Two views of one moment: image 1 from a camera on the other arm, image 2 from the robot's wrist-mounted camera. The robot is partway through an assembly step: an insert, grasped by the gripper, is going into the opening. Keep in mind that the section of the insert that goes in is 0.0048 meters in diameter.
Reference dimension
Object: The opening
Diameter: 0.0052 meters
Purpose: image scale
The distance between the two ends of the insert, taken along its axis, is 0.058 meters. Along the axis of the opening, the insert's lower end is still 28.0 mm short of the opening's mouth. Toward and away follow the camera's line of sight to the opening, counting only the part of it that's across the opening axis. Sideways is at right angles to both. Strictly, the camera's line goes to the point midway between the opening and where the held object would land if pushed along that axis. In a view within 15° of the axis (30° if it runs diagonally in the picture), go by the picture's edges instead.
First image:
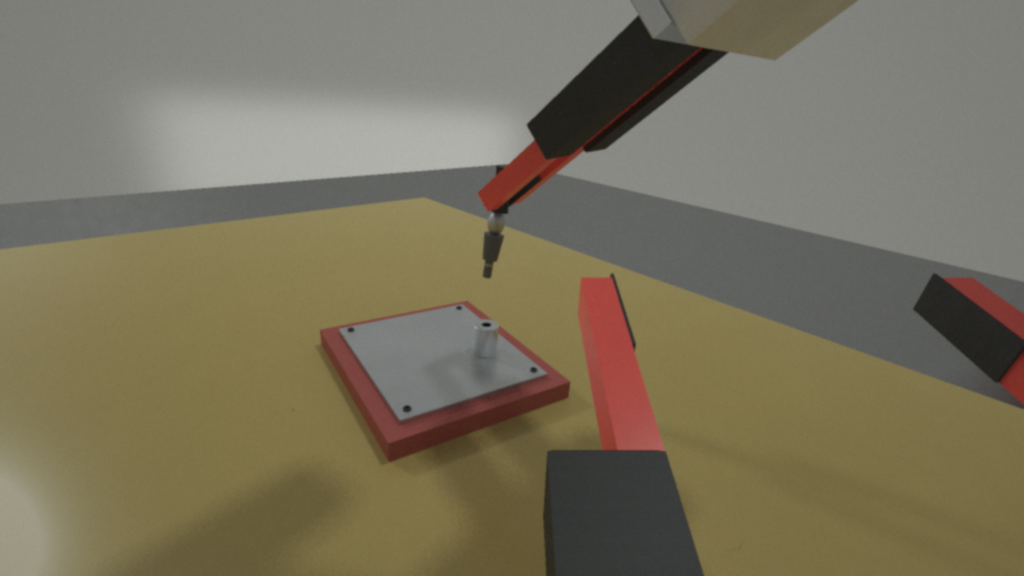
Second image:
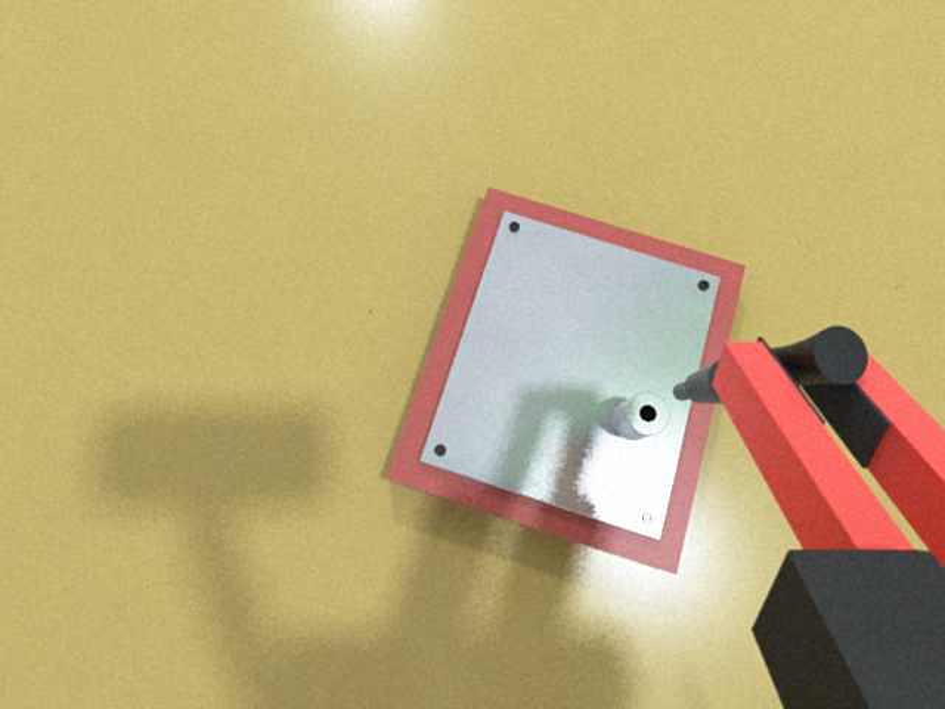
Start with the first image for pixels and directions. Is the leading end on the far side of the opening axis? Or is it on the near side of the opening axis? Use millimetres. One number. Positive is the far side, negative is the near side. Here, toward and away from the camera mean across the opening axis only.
+1.2
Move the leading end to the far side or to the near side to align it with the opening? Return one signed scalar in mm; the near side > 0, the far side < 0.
+1.2
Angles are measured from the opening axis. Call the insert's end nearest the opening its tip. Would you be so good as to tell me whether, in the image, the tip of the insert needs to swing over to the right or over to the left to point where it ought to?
It needs to swing 7° over to the right.
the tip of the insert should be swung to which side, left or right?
right
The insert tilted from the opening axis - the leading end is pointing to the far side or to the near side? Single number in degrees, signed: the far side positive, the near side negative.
-2
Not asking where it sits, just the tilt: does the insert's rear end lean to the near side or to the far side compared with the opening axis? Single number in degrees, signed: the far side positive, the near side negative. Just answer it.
+2
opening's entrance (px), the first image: [486, 324]
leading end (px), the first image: [486, 276]
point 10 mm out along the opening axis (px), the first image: [487, 308]
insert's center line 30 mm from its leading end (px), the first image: [496, 222]
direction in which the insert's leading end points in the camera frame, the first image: [-0.18, 0.92, 0.35]
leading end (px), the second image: [680, 392]
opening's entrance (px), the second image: [648, 413]
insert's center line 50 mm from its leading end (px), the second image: [808, 362]
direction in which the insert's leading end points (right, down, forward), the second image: [-0.13, 0.17, 0.98]
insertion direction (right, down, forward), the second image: [-0.03, 0.24, 0.97]
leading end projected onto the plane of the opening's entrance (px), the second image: [647, 407]
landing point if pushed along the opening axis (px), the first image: [484, 323]
